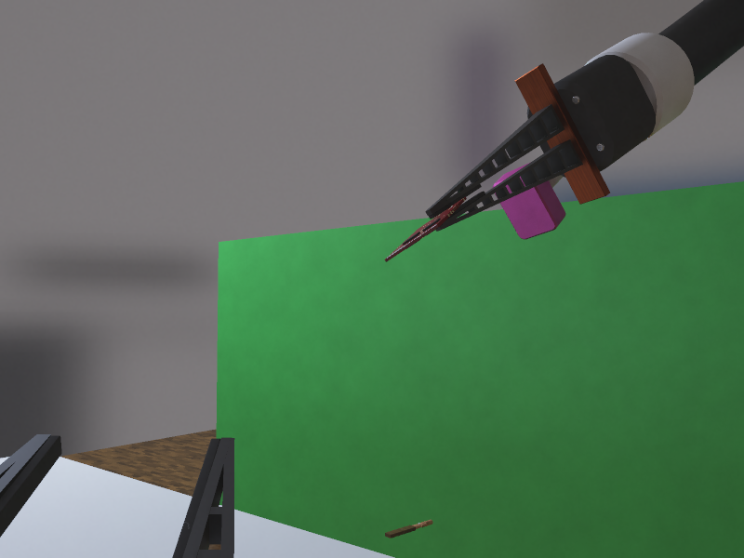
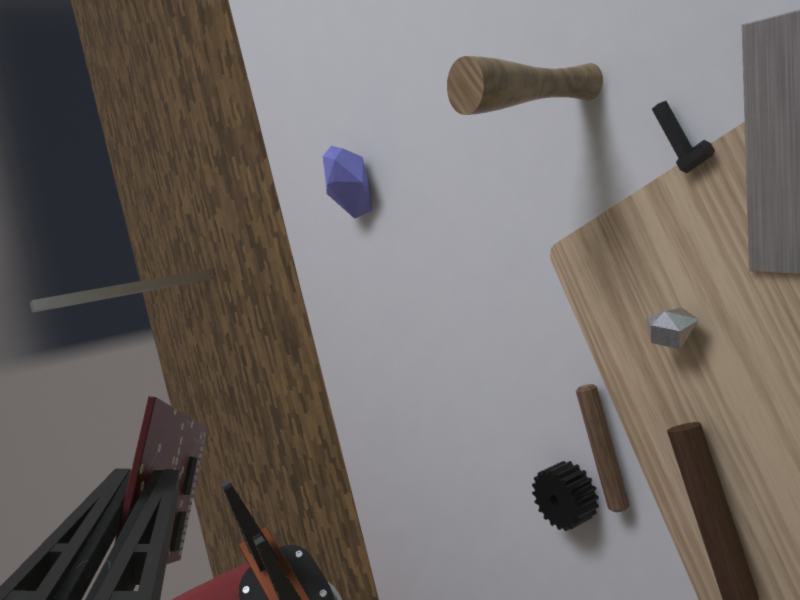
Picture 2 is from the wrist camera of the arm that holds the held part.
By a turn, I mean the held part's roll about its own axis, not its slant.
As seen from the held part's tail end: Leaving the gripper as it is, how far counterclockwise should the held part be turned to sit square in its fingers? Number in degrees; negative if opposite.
6

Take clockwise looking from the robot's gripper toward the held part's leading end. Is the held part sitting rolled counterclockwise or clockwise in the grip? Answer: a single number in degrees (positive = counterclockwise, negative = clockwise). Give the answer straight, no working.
-6

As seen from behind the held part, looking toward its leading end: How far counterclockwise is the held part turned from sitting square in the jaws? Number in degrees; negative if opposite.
-6
